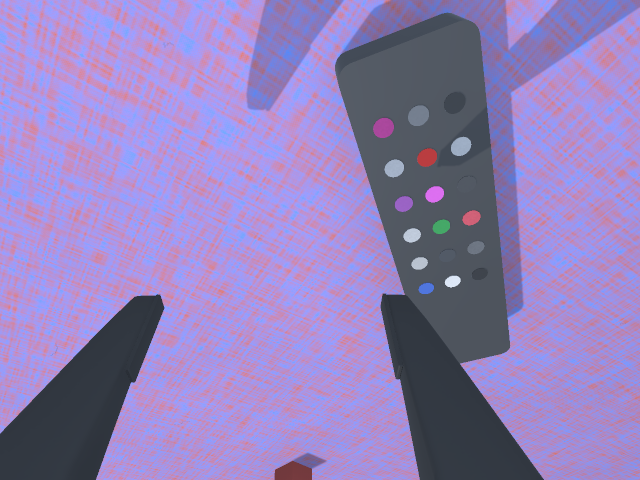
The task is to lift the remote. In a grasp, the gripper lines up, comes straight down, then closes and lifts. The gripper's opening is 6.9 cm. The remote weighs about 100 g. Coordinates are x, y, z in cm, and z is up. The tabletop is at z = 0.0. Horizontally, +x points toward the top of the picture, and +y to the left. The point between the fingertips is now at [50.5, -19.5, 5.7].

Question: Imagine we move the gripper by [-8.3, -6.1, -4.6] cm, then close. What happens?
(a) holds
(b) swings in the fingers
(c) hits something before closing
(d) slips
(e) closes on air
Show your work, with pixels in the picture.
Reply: Open fingertips: [338, 346] and [464, 345]
Their height above the table: 1.1 cm
Way in: a finger hits the remote at [469, 351].
Answer: c
